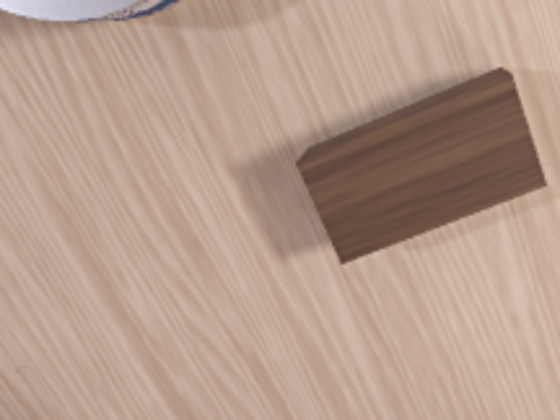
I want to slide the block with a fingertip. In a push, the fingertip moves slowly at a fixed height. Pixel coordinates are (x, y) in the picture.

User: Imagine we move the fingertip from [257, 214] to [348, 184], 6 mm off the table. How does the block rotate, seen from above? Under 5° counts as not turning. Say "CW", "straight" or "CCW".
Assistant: straight
